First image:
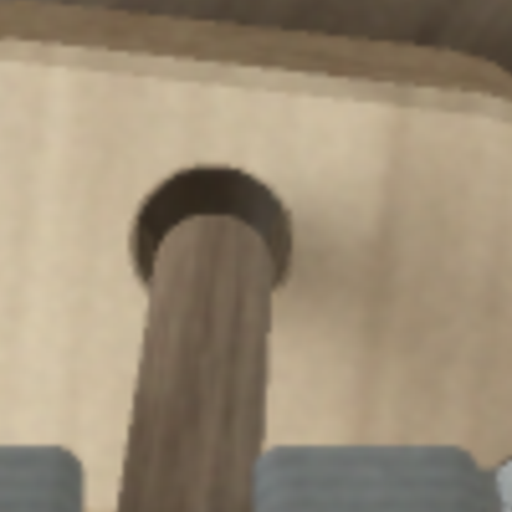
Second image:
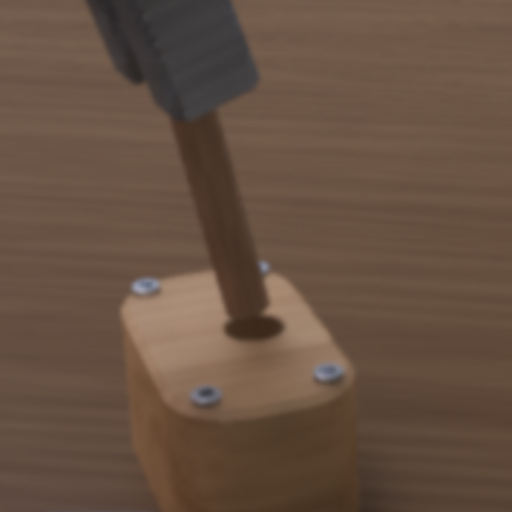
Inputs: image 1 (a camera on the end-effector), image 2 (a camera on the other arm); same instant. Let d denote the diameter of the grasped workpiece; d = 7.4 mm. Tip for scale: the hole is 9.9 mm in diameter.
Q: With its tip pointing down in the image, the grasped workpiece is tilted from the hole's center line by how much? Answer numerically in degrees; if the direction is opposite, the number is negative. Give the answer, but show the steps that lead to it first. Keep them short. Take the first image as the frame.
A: Tip at (213, 269)
30 mm back along its center line: (192, 483)
If it were straight, that would be at (222, 379)
The difference has a component of 107.2 px down in the image
At about 18.96 px/mm, that's 107.2 / 18.96 = 5.7 mm
Its tail end leans asin(5.7 / 30) = 11° that way, so its tip points up in the image
Answer: -11
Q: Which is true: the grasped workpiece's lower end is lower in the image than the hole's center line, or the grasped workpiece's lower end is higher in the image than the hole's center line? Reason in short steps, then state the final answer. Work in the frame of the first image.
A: Tip at (213, 269), hole at (212, 244)
Gap along the axis ≈ 3.7 mm
Pushed straight in, it lands at (212, 258)
Its miss has a component of 14.5 px down in the image
Scale that way ≈ 15.65 px/mm
Offset = 14.5 / 15.65 = 0.9 mm
Answer: Lower
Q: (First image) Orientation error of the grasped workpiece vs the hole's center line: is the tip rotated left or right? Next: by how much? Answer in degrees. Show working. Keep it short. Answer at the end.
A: Tip at (213, 269)
30 mm back along its center line: (192, 483)
If it were straight, that would be at (222, 379)
The difference has a component of 30.0 px left
At about 19.32 px/mm, that's 30.0 / 19.32 = 1.6 mm
Its tail end leans asin(1.6 / 30) = 3° that way, so its tip points right
Answer: 3° right
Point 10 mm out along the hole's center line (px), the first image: (215, 274)
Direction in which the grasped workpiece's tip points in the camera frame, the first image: [0.05, -0.28, 0.96]
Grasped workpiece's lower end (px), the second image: (248, 307)
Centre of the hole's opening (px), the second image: (254, 326)
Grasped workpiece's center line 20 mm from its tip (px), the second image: (217, 198)
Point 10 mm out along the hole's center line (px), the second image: (251, 271)
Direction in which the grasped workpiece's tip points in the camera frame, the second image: [0.19, 0.88, 0.45]
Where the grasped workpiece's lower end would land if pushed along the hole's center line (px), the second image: (249, 327)
